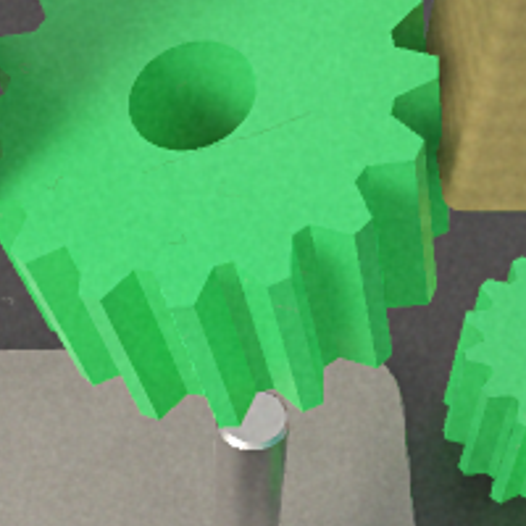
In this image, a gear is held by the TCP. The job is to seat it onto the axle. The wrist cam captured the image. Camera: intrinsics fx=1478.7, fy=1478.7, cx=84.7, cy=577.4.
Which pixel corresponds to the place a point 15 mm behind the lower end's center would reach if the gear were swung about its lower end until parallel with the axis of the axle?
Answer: [242, 113]
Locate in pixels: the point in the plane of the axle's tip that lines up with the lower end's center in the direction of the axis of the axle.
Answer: [228, 438]
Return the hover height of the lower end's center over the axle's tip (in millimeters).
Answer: 31
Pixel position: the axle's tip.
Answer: [252, 416]
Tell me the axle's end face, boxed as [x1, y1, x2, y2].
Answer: [220, 390, 285, 442]
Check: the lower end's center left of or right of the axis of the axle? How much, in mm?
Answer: 2 mm left
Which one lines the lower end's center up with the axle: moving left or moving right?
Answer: right
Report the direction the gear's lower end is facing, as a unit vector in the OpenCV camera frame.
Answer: [0.26, 0.33, 0.91]
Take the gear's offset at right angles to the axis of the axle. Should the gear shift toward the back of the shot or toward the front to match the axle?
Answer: Toward the back
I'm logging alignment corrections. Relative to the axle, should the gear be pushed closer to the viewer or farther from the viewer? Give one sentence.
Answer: It should be pushed farther from the viewer.
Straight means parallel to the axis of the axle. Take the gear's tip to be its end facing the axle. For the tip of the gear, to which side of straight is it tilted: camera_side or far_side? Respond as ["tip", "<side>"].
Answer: ["tip", "far_side"]
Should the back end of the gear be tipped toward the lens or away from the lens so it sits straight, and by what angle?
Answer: Away from the lens, 10°
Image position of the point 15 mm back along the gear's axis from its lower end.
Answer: [205, 139]
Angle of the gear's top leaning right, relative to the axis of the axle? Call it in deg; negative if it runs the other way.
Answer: -11
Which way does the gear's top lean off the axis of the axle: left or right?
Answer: left
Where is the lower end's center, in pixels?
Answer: [236, 240]
